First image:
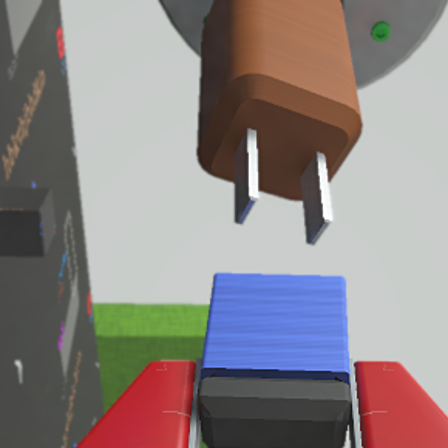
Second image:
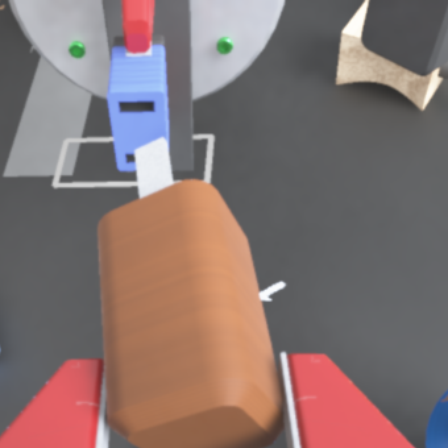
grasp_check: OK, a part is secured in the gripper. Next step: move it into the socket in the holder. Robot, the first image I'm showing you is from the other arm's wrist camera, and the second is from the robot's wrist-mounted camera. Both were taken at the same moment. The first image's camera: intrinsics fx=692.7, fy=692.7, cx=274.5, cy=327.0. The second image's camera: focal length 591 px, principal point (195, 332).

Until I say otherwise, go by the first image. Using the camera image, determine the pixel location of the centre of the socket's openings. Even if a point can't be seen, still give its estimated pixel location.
(279, 301)

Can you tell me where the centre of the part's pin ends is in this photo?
(283, 223)

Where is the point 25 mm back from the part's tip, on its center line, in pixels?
(277, 122)

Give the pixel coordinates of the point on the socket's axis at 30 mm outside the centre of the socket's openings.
(284, 181)

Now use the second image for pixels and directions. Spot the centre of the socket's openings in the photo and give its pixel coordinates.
(139, 133)

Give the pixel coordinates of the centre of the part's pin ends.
(165, 166)

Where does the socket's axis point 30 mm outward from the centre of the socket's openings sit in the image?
(135, 232)

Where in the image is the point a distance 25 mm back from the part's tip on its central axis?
(179, 262)

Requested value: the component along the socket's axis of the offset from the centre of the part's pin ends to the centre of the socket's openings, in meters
0.0116 m

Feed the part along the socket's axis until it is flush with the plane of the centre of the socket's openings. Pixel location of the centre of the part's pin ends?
(165, 131)

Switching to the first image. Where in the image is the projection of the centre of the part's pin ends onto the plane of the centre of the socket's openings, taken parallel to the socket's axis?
(281, 275)

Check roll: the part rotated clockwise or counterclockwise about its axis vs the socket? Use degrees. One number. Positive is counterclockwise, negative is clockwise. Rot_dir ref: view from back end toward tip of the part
24

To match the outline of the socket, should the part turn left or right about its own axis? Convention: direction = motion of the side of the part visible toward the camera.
Left

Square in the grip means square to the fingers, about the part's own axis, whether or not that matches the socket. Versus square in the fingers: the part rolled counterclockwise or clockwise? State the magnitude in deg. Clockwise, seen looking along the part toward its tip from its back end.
Counterclockwise, 24 degrees

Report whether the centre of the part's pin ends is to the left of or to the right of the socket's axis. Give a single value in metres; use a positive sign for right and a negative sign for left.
0.0001

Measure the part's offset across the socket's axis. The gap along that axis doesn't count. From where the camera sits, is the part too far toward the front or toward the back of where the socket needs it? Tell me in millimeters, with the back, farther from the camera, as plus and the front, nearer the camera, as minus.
-5.6 mm

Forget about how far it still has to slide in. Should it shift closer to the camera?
No

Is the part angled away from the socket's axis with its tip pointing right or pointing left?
Right

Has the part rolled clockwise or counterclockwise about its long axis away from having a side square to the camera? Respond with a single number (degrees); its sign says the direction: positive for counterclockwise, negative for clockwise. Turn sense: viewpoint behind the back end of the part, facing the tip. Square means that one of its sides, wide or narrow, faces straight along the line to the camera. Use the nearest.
27

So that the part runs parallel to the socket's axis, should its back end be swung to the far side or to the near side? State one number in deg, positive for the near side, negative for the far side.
-5

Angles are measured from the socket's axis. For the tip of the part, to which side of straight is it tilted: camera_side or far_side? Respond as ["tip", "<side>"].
["tip", "far_side"]

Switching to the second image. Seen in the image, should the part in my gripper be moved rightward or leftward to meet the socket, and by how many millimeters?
Leftward, 5.5 mm
